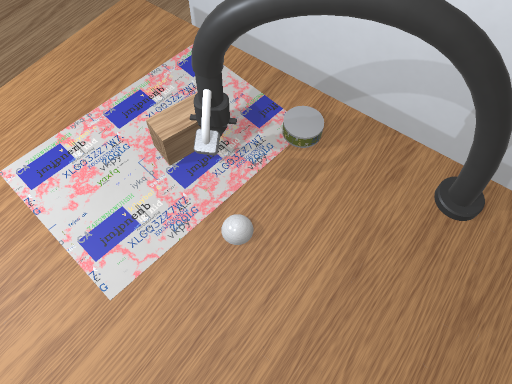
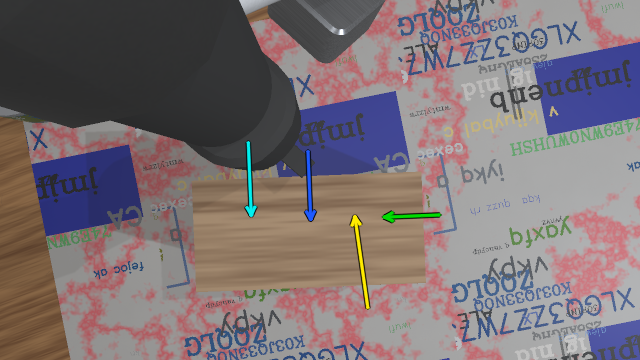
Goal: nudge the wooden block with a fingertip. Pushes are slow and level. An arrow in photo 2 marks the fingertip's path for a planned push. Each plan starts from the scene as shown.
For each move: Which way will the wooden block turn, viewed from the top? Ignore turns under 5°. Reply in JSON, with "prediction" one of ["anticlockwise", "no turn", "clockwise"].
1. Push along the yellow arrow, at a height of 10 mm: {"prediction": "anticlockwise"}
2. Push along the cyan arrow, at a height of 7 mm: {"prediction": "anticlockwise"}
